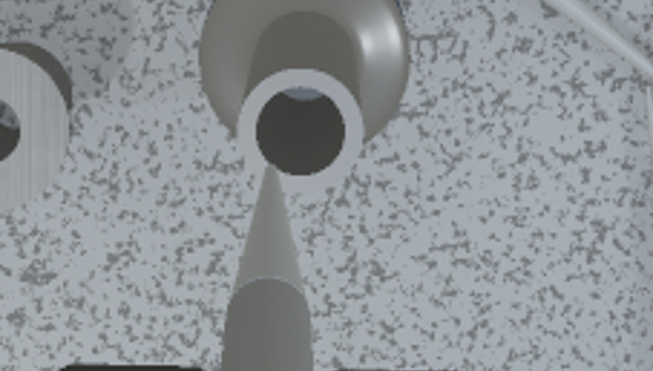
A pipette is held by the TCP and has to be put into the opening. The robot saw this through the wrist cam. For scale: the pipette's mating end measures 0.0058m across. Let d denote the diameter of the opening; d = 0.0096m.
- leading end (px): (271, 170)
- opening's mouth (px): (300, 131)
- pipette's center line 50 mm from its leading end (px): (268, 314)
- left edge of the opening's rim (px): (255, 131)
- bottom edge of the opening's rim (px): (300, 176)
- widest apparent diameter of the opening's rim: 89 px
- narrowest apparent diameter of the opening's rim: 88 px
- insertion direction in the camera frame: [0.02, -0.01, 1.00]
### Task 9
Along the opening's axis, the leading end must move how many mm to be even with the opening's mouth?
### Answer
Hard to tell when looking along the axis: roughly 9 to 34 mm. A side view would settle it.
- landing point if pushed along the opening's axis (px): (277, 119)
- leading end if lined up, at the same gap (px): (297, 184)
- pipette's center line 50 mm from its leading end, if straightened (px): (254, 308)
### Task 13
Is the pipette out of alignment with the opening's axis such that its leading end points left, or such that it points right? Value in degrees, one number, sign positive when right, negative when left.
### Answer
-1
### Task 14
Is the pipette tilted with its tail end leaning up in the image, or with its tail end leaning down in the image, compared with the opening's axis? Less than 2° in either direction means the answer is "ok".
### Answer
ok
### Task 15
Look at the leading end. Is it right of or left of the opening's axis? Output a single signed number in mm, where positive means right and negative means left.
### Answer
-2.4
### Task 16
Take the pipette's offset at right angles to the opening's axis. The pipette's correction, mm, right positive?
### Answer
2.4 mm
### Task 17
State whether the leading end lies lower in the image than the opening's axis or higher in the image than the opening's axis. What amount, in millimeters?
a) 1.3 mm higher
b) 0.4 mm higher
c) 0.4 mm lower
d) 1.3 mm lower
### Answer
a
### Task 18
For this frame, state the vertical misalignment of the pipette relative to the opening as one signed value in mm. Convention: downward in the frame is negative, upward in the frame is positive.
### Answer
+1.3 mm
